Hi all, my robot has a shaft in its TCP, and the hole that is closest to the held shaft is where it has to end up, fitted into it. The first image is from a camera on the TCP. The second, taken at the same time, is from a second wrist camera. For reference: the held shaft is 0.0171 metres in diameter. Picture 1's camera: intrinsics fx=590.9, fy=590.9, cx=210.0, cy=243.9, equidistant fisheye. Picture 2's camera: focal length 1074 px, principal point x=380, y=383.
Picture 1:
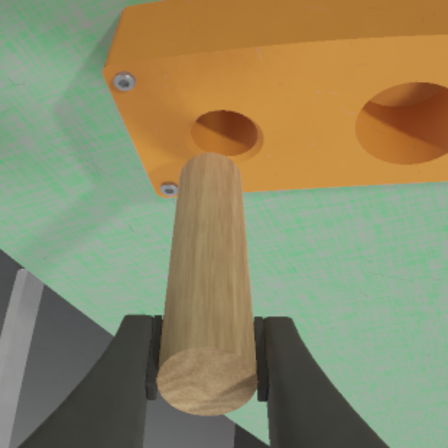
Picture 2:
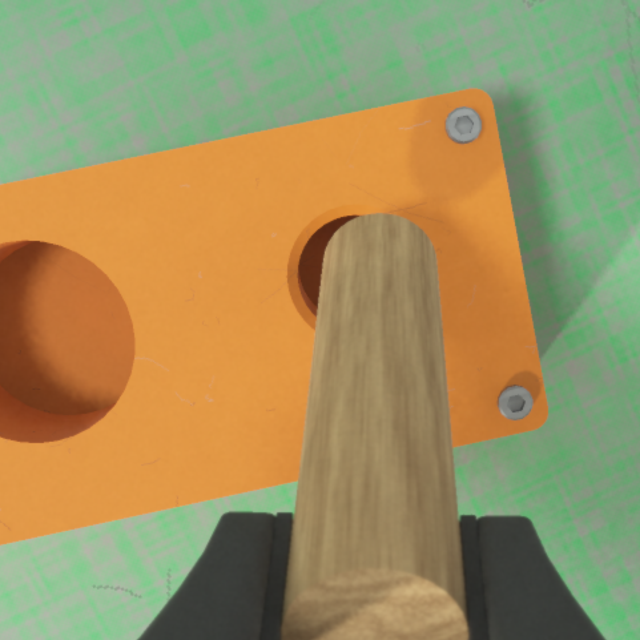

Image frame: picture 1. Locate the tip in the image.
x=210, y=181
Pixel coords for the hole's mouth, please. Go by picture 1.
x=224, y=138
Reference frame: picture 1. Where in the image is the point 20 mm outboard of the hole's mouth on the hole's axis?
x=219, y=193
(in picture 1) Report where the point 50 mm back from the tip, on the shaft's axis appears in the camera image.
x=208, y=293
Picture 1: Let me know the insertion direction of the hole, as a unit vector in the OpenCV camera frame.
[0.08, -0.84, 0.54]
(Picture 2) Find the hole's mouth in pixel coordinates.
x=357, y=275
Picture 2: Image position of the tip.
x=380, y=265
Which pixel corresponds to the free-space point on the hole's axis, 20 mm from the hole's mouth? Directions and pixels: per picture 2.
x=363, y=282
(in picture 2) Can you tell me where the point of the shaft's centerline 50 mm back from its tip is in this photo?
x=377, y=469
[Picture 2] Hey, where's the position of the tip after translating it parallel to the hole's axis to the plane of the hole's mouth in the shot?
x=374, y=261
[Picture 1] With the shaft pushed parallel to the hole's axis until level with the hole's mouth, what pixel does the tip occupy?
x=214, y=142
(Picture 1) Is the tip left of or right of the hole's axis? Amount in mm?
Left, 2.7 mm
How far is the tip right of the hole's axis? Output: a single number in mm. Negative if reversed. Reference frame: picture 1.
-2.7
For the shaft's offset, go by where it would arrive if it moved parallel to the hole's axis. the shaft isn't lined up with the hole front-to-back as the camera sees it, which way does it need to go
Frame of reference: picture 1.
forward, toward the camera
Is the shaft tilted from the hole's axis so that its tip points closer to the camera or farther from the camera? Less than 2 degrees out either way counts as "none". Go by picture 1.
Farther
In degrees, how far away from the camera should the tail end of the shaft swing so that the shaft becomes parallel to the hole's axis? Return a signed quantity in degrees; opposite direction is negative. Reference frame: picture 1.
24
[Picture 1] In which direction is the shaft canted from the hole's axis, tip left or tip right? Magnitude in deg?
Left, 2 degrees
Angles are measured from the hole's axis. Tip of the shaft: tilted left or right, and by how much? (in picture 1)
Left by 2°
